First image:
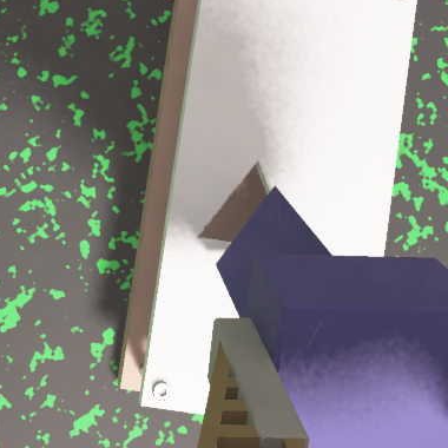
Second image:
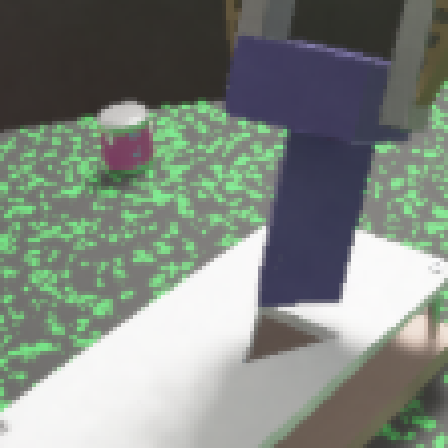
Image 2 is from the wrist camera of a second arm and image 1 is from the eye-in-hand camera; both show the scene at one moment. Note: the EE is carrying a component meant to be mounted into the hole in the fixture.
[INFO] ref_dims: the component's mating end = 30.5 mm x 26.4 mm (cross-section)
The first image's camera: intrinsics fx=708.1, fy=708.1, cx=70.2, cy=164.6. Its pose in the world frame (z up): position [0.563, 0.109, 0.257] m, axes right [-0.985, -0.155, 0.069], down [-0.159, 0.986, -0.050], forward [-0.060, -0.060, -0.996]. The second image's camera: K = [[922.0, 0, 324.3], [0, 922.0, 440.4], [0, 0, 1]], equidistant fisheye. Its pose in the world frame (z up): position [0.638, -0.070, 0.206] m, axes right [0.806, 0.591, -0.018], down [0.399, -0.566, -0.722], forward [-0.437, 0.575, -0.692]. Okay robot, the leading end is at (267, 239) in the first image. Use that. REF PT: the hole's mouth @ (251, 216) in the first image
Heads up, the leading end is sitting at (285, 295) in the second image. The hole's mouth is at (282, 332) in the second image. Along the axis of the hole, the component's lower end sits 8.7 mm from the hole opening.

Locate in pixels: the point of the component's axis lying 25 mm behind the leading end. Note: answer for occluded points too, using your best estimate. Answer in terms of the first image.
(293, 277)

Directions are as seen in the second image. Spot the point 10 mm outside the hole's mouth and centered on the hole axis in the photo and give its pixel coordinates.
(280, 305)

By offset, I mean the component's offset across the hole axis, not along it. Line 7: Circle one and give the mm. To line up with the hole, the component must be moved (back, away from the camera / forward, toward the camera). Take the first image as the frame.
Forward, toward the camera, 3.0 mm

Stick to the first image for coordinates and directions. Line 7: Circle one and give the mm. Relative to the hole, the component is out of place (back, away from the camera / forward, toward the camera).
Back, away from the camera, 3.0 mm

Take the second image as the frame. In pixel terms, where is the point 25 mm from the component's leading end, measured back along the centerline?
(300, 217)

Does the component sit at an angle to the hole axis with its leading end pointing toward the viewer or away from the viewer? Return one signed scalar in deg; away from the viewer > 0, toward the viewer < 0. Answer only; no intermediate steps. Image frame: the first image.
0.6

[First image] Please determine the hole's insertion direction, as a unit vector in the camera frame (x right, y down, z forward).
[-0.07, 0.05, 1.00]

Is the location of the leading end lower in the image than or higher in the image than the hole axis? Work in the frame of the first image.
lower

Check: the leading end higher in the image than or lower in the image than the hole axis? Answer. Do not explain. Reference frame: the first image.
lower

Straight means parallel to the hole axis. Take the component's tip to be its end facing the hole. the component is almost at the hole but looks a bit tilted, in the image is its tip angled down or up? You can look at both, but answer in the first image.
its tip is angled up.

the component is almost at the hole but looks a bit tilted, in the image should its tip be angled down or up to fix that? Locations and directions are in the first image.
its tip should be angled down.

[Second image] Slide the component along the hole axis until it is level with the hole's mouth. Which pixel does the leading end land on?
(286, 318)

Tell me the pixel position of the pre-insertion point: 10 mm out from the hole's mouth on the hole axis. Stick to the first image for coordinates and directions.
(261, 217)

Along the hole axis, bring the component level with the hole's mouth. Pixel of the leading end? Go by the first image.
(258, 237)

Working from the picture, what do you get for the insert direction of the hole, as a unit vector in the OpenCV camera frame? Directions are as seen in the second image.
[0.02, 0.72, 0.69]

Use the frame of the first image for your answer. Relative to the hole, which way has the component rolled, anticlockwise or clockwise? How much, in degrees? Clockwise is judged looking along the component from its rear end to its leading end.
anticlockwise, 8.0°

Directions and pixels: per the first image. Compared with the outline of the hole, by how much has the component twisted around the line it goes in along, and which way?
Anticlockwise, 8.0°.

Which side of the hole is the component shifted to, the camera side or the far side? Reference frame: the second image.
The far side, 7.0 mm.

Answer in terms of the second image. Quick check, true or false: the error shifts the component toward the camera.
False

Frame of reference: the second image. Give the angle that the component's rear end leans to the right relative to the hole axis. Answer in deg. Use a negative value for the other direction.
13.6

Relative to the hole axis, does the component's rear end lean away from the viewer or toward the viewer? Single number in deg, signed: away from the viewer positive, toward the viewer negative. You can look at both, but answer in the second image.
17.2

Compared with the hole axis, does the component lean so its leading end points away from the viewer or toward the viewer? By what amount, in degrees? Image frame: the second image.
toward, 17.2°
